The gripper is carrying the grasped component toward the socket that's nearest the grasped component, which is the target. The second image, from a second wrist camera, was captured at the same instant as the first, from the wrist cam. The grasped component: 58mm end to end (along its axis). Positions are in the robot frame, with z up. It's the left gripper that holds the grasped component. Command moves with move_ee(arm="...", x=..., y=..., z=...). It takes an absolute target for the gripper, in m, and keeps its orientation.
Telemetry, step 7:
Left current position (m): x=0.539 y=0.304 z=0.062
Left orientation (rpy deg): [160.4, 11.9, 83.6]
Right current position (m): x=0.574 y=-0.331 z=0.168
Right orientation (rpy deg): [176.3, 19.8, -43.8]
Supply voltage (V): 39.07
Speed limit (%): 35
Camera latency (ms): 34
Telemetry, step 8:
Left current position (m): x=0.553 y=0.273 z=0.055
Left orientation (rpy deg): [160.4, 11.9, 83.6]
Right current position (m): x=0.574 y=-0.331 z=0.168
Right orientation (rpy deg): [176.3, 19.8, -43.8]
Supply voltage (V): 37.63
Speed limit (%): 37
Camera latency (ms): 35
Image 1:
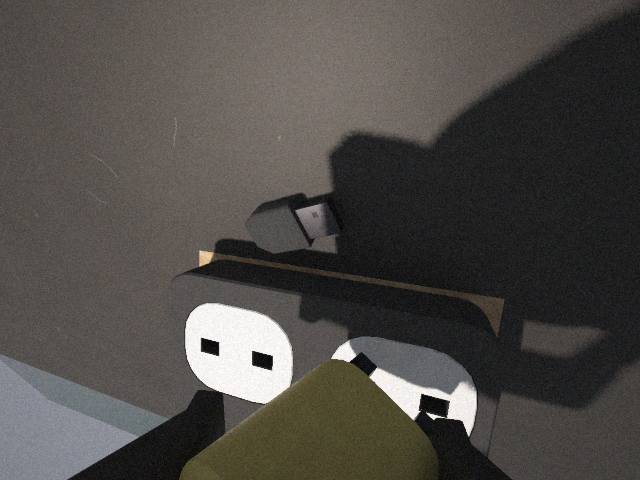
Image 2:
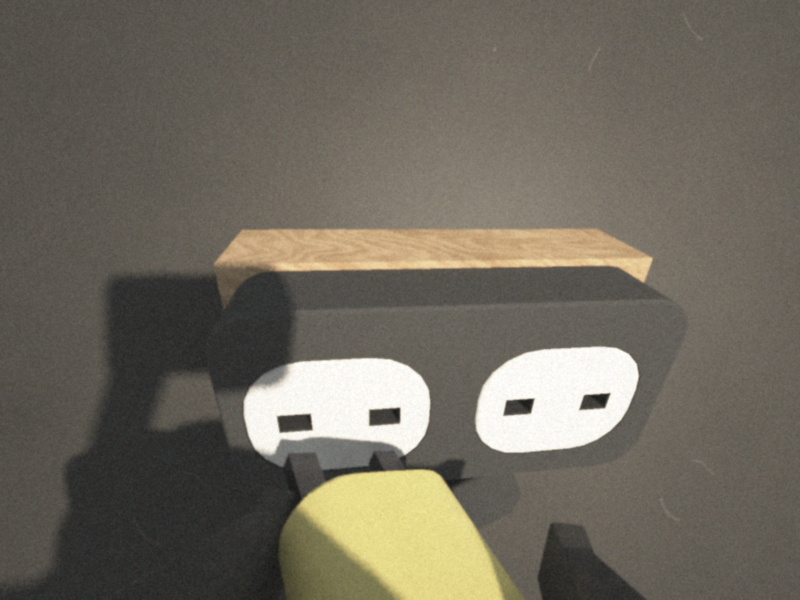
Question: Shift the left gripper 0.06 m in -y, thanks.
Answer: move_ee(arm="left", x=0.553, y=0.213, z=0.055)
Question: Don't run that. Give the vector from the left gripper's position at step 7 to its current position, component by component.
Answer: x=0.014 y=-0.031 z=-0.007
